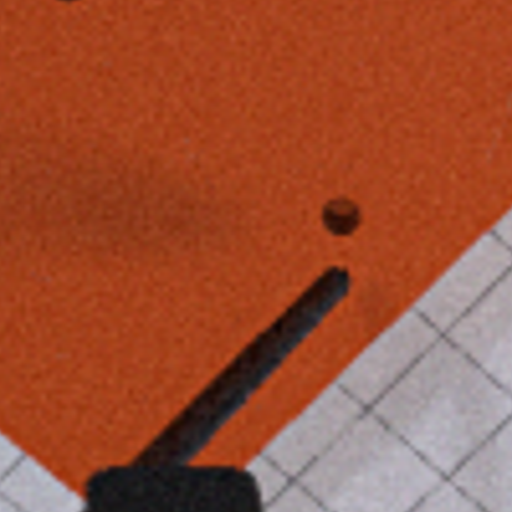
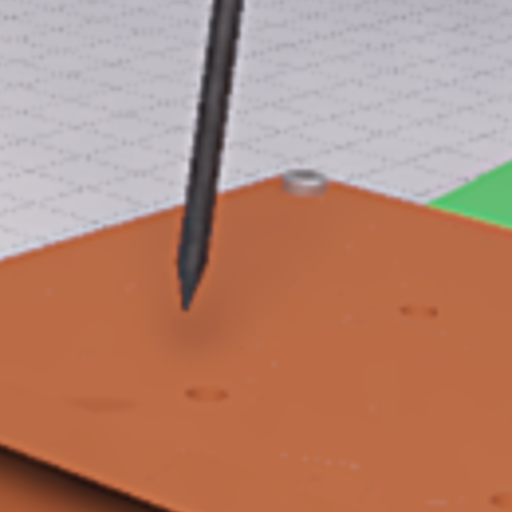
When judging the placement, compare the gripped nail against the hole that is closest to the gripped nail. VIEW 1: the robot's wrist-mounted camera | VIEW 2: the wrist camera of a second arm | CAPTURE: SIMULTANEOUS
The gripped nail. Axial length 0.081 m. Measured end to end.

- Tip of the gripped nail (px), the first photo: [346, 271]
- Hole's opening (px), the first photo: [341, 216]
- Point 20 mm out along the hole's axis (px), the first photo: [335, 294]
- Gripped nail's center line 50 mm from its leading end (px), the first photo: [171, 451]
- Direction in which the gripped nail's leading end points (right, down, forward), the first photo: [0.38, -0.41, 0.83]
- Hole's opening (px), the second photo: [206, 394]
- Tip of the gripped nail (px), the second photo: [184, 311]
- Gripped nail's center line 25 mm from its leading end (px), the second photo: [224, 28]
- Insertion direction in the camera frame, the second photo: [-0.05, 0.96, 0.29]
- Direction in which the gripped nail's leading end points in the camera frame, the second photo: [-0.14, 0.99, 0.08]
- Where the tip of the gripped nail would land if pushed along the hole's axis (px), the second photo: [180, 396]
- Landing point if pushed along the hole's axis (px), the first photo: [348, 241]

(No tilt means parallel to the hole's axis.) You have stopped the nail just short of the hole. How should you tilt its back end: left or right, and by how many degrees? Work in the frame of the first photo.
Right, 12.6°

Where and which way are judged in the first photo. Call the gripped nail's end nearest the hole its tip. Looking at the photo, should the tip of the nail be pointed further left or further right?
It should be pointed further left.

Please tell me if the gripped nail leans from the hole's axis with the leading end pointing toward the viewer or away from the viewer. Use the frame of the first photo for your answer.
Away

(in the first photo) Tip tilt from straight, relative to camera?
5.1° away from the camera.

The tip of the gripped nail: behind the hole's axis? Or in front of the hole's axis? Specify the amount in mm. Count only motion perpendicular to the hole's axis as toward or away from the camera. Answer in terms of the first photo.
Behind, 2.3 mm

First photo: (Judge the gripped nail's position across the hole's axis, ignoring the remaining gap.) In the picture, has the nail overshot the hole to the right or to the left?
It has overshot to the right.
